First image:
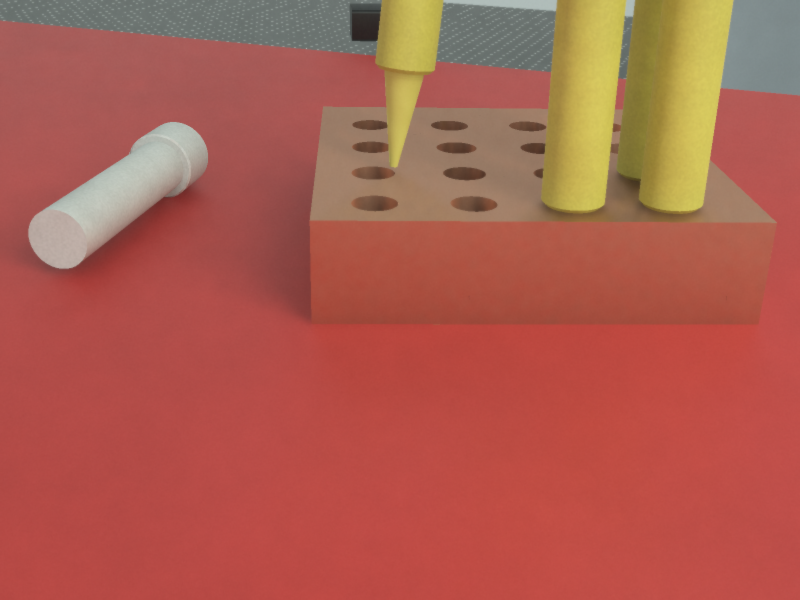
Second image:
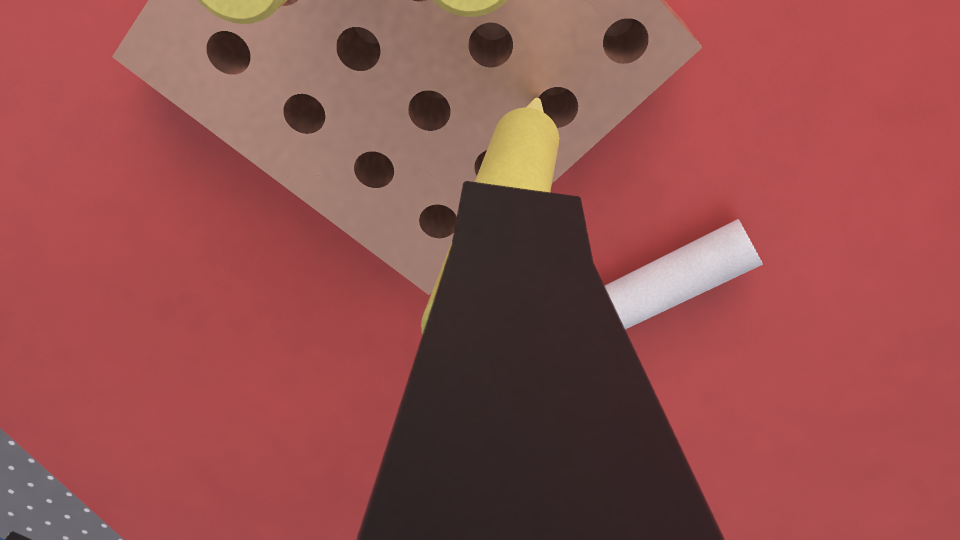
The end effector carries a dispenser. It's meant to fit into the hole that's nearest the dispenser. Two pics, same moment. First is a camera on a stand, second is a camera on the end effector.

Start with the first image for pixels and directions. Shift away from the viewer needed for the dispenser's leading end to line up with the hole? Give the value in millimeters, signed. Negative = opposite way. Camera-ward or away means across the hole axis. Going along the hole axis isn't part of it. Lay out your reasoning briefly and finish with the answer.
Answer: The first image: tip at [393, 166], hole at [373, 172]
The second image: tip at [537, 101], hole at [556, 107]
Let g be the gap along the axis, d the offset away from the first image's camera, and s the offset to the right in the first image
s ≈ 5.0 mm
In the first image it looks 1.7 mm out along the axis: 0.95 g + 0.3 d = 1.7
In the second image it looks -4.6 mm across the axis (right is positive): -0.82 d - 0.57 s = -4.6
Solving: g = 1.1 mm, d = 2.1 mm
Answer: -2.1

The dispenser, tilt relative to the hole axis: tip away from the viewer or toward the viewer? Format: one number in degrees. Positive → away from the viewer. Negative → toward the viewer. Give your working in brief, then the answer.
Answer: Tip at [393, 166]
30 mm back along its center line: [407, 44]
If it were straight, that would be at [395, 45]
The difference has a component of 1.8 px away from the viewer
At about 0.8 px/mm, that's 1.8 / 0.8 = 2.2 mm
Its tail end leans asin(2.2 / 30) = 4° that way, so its tip points toward the viewer
Answer: -4

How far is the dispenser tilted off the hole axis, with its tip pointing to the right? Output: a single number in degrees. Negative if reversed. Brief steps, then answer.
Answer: Tip at [393, 166]
30 mm back along its center line: [407, 44]
If it were straight, that would be at [395, 45]
The difference has a component of 12.3 px to the right
At about 4.16 px/mm, that's 12.3 / 4.16 = 3.0 mm
Its tail end leans asin(3.0 / 30) = 6° that way, so its tip points to the left
Answer: -6
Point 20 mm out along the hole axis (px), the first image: [373, 93]
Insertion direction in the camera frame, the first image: [-0.02, 0.91, 0.42]
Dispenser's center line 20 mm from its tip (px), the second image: [528, 131]
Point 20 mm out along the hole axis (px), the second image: [561, 139]
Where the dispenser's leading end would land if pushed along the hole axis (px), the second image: [536, 99]
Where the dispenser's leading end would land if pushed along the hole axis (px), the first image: [393, 170]

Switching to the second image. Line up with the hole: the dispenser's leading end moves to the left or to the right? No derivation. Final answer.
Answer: Right

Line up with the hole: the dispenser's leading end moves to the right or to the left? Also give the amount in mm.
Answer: 4.7 mm right

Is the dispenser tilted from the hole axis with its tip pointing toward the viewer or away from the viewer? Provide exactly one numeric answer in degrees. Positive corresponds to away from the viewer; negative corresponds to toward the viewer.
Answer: 2
